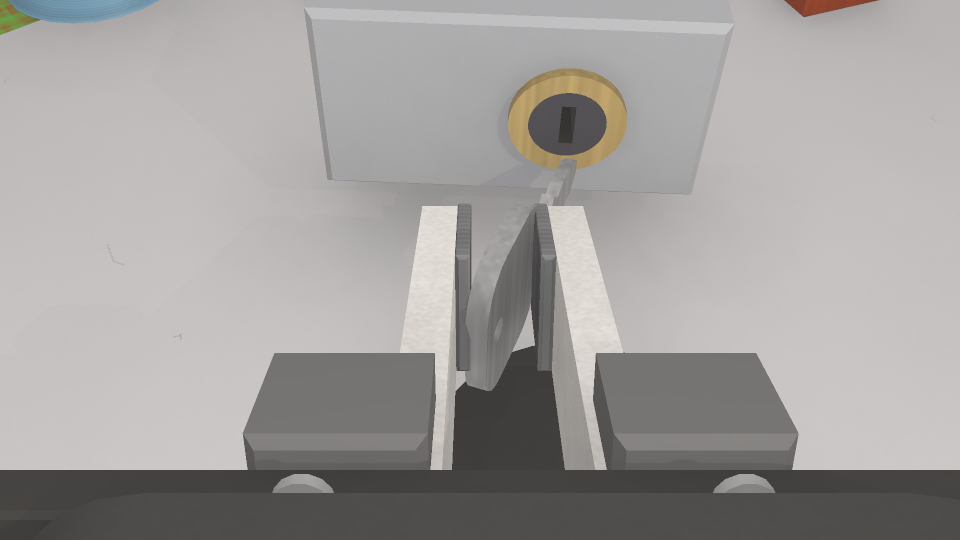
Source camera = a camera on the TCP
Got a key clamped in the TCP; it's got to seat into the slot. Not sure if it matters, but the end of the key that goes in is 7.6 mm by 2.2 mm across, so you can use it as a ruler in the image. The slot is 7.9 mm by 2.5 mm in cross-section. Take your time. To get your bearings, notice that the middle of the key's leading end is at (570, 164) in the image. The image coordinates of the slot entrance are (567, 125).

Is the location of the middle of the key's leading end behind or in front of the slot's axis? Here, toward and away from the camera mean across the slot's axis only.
Behind
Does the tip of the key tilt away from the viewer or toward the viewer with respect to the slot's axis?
Away
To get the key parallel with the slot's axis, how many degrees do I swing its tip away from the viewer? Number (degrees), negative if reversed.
-8
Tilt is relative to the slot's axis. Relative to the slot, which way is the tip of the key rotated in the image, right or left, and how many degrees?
Right, 17 degrees
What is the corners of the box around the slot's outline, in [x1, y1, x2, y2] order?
[558, 106, 576, 143]
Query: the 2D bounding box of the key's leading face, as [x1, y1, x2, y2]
[564, 157, 577, 170]
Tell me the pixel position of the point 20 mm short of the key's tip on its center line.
(536, 231)
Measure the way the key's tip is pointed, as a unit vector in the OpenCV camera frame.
[0.34, -0.62, 0.71]
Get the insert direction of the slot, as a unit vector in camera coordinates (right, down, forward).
[0.04, -0.73, 0.68]
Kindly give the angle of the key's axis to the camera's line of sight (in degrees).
37
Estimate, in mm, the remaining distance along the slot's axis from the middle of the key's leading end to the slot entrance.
3.6 mm
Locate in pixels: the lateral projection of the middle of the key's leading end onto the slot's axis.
(567, 138)
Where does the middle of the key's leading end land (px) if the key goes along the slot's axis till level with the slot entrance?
(569, 150)
